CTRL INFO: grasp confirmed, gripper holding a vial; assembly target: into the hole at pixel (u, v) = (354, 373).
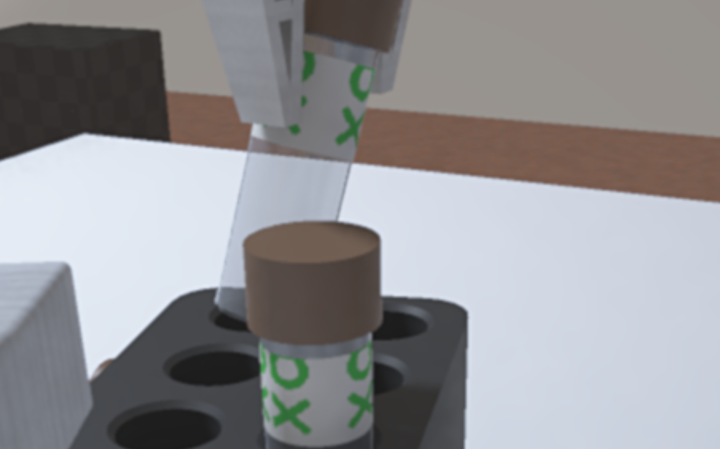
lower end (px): [263, 317]
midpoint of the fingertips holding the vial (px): [320, 105]
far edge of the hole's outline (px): [352, 354]
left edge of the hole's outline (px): [305, 375]
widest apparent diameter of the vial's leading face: 90 px
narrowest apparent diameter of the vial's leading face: 18 px
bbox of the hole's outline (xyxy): [305, 354, 404, 394]
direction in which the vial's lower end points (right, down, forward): [-0.23, 0.93, 0.29]
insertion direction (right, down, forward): [0.03, 0.89, 0.46]
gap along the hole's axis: 15 mm
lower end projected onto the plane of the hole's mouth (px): [267, 387]
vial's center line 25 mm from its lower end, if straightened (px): [255, 185]
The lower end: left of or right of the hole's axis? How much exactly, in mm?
17 mm left
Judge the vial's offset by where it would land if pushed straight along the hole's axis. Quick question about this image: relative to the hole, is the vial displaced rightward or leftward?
It's displaced leftward.
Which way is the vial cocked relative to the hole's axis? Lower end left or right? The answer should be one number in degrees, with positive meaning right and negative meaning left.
-16
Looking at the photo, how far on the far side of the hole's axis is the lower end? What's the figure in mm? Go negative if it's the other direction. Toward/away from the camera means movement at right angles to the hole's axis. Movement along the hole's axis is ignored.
-5
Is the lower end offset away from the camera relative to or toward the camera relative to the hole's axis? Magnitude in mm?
5 mm toward
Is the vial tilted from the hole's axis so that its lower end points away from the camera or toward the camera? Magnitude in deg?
10° toward
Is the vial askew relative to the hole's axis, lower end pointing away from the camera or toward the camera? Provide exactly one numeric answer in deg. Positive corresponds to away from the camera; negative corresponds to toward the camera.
-10
